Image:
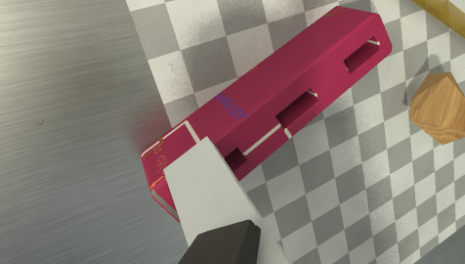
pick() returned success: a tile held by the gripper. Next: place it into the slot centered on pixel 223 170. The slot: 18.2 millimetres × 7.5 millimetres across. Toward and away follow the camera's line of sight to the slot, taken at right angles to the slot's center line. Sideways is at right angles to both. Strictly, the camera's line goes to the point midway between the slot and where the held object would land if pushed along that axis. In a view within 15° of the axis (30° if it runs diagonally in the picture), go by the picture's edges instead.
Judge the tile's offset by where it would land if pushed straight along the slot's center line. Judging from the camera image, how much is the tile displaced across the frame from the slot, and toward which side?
7.0 mm toward the left
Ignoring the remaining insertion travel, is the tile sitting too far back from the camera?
No.
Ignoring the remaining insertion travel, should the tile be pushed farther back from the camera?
Yes.
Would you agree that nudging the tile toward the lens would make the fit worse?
Yes
